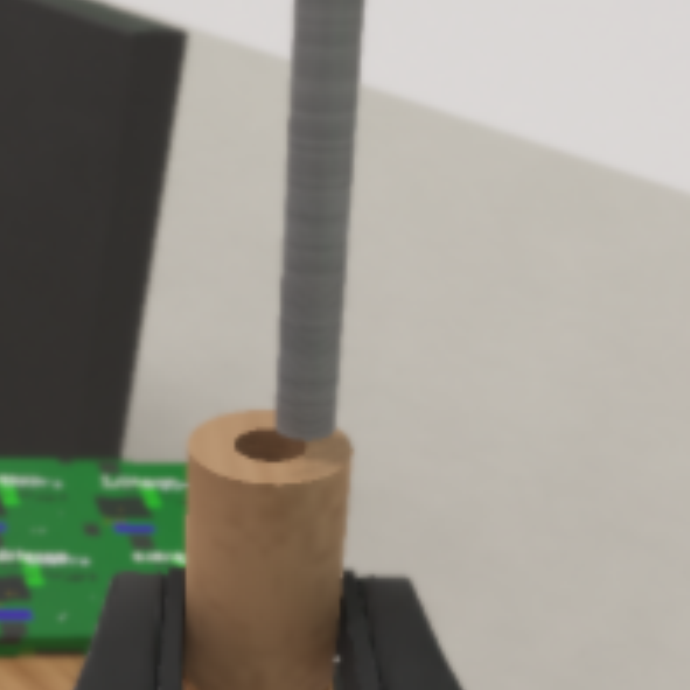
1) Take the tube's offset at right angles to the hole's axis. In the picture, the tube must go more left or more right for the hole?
More left

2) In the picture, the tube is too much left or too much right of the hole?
Too much right
